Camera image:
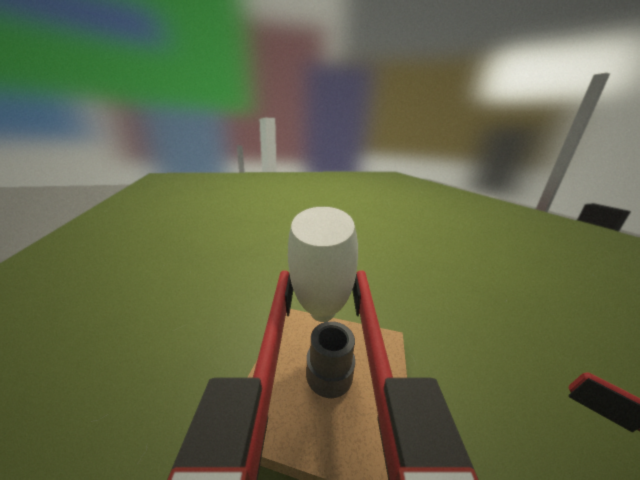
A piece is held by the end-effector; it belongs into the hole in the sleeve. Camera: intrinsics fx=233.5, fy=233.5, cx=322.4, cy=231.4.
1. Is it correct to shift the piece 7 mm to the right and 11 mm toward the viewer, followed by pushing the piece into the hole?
No. Tilt the piece's top 17 degrees away from the viewer, pivoting on its lower end. Then make that move, and push it straight in.
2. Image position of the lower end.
(322, 310)
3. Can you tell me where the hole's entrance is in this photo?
(332, 337)
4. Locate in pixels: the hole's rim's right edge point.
(347, 338)
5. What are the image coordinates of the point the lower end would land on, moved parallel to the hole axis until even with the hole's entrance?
(322, 321)
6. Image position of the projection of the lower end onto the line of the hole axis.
(333, 325)
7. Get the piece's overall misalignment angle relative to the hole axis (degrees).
17 degrees
